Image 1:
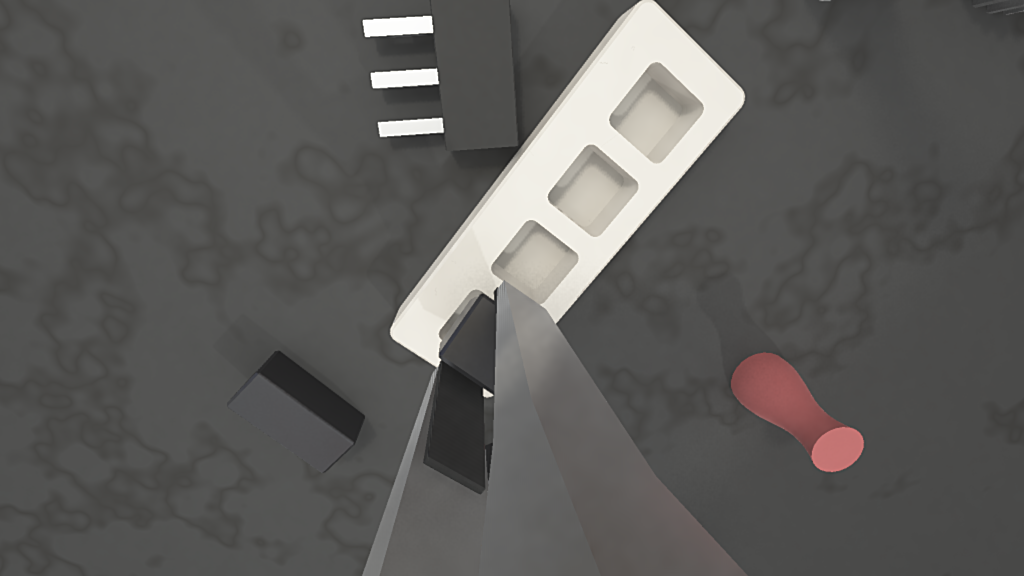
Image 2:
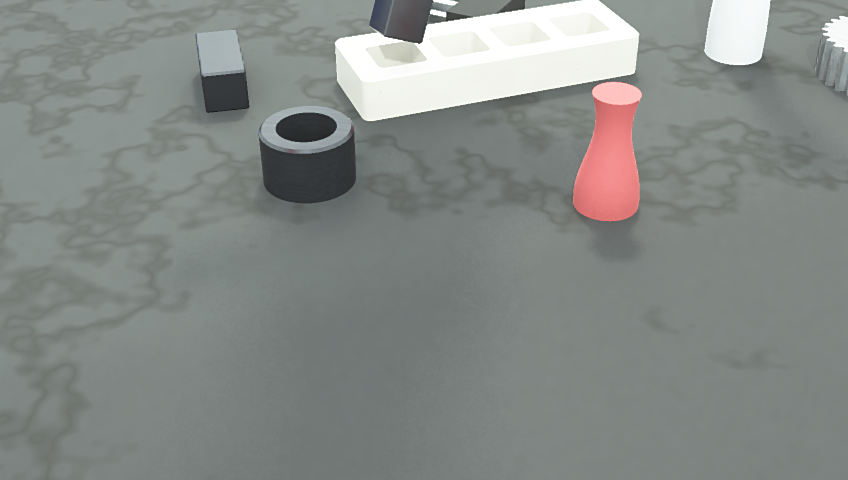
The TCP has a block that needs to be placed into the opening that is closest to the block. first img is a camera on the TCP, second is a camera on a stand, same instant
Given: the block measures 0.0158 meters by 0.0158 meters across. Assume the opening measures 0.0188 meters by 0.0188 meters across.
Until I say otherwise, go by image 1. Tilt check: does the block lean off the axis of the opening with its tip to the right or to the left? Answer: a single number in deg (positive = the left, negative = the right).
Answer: 4
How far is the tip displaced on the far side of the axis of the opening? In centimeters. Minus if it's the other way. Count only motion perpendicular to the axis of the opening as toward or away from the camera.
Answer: -0.1
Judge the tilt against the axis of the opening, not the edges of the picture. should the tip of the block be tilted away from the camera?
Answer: no
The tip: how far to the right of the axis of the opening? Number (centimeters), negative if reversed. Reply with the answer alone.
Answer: -0.1
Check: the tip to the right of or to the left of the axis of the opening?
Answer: left
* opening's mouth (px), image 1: (481, 329)
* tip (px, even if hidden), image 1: (478, 337)
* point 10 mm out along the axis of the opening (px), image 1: (481, 344)
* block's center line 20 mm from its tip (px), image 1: (484, 341)
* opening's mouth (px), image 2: (396, 54)
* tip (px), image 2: (395, 35)
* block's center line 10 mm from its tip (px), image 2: (401, 8)
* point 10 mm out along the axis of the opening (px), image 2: (395, 28)
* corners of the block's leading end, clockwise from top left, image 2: (370, 27), (405, 34), (419, 44), (384, 37)
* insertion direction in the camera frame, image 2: [0.00, 0.82, 0.57]
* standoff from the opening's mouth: 0.7 cm
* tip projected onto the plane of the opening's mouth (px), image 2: (395, 53)
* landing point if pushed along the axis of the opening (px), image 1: (478, 327)
